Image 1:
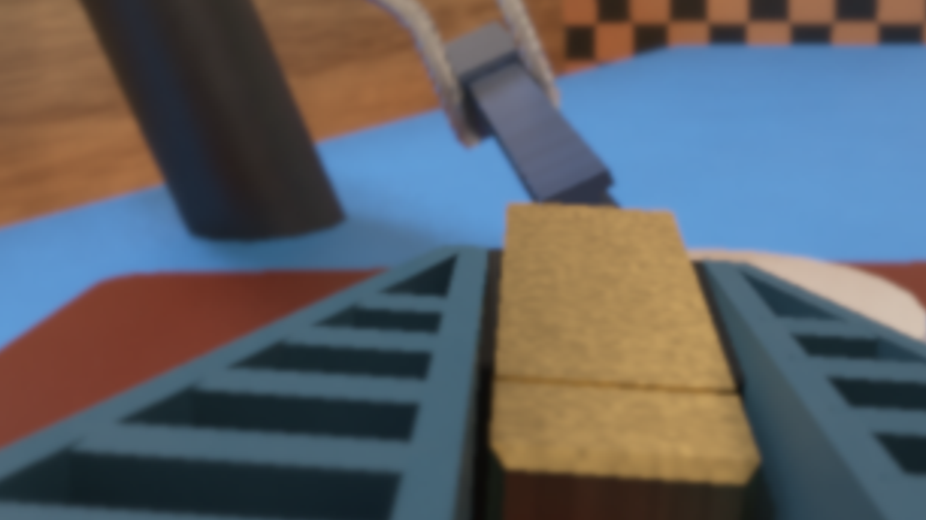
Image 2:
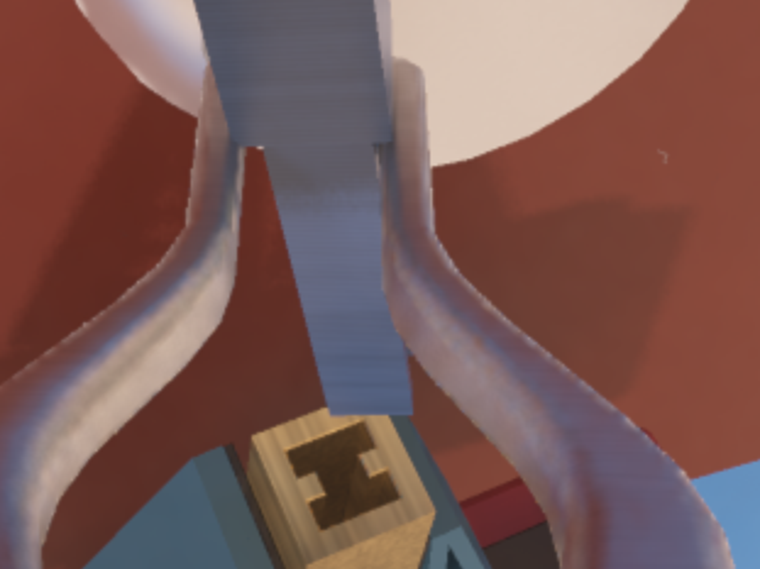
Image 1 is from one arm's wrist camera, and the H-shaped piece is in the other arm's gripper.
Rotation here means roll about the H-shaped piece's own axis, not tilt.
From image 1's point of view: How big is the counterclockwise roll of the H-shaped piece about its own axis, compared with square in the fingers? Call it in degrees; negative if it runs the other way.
0
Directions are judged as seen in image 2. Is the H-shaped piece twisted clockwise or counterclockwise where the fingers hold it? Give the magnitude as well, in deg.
0°
